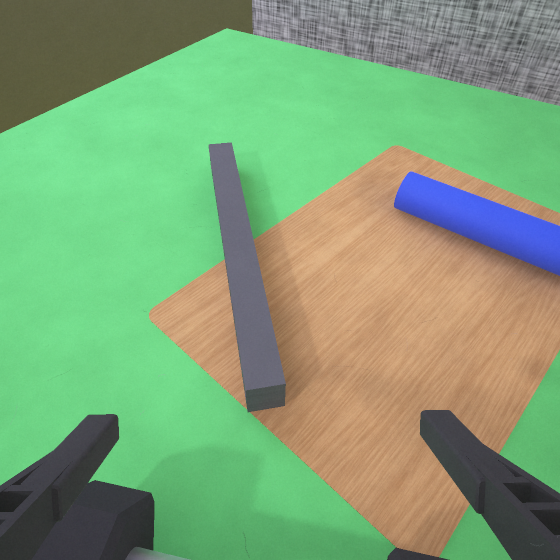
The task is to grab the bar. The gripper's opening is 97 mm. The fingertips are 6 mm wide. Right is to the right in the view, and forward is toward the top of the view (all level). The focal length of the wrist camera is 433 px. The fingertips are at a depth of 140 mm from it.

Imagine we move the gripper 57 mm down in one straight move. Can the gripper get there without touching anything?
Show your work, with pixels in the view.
Path of the gripper's tip: [270, 425] to [271, 484]
Height above the table: 98 mm to 41 mm
After 48 mm, a finger hits the dumbbell at [110, 513].
Answer: No.

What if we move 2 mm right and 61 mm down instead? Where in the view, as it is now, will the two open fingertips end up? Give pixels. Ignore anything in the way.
[161, 489] and [389, 485]

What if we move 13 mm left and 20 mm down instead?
[97, 451] and [369, 447]

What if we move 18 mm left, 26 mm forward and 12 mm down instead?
[97, 374] and [350, 372]

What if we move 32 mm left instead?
[17, 426] and [319, 422]
